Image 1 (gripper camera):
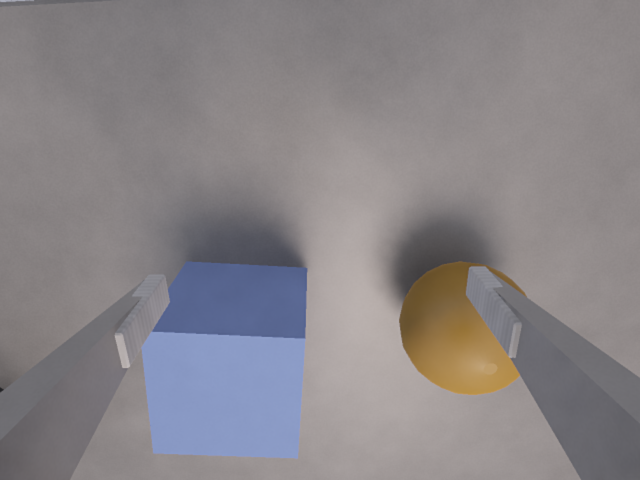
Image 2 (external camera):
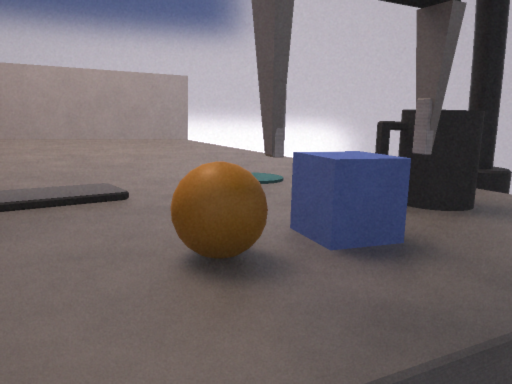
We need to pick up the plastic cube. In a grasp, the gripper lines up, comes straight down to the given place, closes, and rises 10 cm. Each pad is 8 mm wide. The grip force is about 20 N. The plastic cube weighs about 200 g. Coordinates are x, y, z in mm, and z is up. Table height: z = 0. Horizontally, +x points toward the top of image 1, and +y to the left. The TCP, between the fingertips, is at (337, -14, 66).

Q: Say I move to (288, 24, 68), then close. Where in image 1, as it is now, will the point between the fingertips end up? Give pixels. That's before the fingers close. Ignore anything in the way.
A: (218, 403)

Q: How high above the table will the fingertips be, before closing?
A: 68 mm

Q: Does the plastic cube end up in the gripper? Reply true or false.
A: false

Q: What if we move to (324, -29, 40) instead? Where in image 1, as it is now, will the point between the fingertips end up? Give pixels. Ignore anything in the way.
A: (354, 283)

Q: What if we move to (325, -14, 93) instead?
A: (319, 366)
